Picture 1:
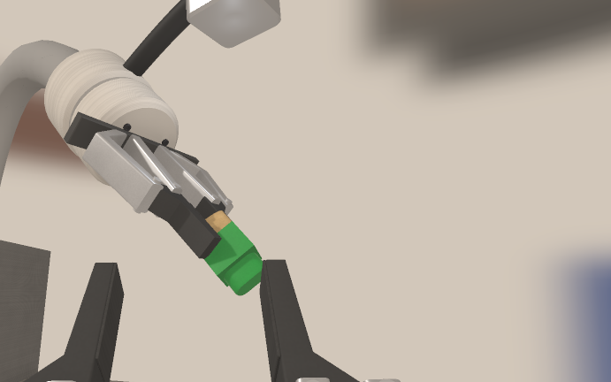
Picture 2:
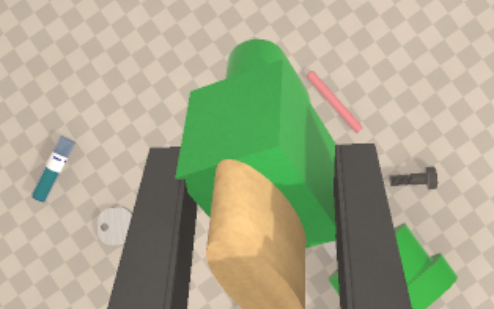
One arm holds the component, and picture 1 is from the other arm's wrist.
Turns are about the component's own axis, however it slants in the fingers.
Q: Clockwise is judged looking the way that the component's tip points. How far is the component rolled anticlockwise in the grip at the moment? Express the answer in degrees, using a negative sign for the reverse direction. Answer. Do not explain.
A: 25
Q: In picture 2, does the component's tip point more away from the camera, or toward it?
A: away
